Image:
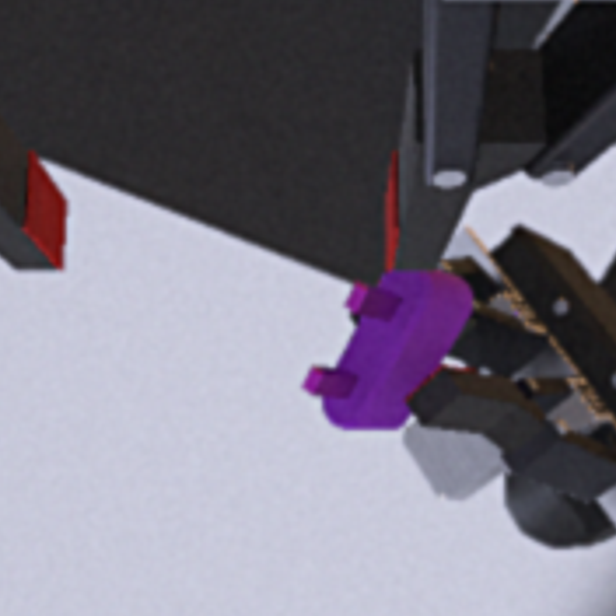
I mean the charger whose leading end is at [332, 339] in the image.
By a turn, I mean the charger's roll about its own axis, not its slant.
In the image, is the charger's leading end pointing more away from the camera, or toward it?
toward

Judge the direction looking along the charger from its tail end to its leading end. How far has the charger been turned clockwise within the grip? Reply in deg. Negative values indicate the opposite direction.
19

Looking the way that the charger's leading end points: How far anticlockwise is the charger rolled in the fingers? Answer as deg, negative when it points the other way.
-19

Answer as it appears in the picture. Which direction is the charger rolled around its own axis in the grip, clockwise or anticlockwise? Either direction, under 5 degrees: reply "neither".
anticlockwise
